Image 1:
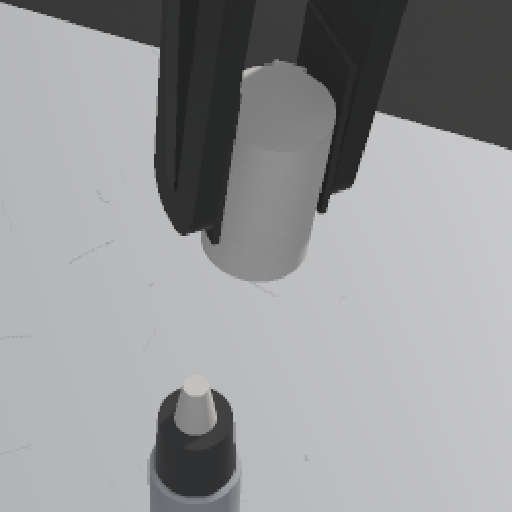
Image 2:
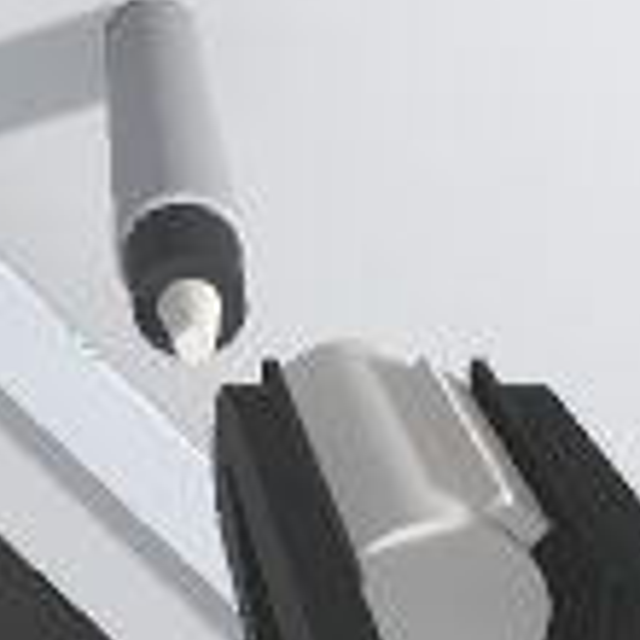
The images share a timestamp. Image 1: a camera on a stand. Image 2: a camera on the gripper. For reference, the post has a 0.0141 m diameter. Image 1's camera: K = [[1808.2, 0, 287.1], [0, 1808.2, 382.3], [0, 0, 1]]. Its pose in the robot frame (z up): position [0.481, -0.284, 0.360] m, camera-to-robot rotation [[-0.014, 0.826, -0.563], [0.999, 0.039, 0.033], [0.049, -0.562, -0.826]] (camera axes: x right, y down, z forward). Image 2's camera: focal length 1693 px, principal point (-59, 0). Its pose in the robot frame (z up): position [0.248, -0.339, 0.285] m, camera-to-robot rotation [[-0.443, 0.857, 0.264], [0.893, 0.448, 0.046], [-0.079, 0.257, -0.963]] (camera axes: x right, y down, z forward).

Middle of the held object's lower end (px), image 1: (254, 240)
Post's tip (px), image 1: (196, 385)
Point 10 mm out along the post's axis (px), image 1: (196, 350)
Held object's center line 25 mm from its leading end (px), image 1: (273, 128)
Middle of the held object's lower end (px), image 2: (347, 420)
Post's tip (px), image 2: (194, 345)
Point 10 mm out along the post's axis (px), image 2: (201, 389)
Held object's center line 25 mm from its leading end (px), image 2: (422, 584)
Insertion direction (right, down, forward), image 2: [0.08, -0.26, 0.96]
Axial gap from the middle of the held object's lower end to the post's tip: 25.4 mm
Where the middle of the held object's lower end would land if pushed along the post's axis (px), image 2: (311, 301)
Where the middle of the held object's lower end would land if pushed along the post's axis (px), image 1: (249, 336)

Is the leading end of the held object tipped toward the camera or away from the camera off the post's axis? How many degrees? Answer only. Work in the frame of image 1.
Toward, 1°

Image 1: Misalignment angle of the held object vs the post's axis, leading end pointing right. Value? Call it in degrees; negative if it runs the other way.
-4

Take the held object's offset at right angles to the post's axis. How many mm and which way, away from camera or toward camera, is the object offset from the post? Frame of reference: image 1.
10.2 mm away from the camera.

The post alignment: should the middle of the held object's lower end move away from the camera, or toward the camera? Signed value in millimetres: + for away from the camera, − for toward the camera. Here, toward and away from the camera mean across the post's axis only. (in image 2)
+2.4

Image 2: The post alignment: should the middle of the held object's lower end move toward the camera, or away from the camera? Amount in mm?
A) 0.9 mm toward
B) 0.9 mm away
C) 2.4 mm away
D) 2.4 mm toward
C

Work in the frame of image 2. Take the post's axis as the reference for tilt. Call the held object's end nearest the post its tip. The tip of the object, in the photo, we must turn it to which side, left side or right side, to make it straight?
right

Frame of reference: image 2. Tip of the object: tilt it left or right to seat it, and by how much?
Right by 4°
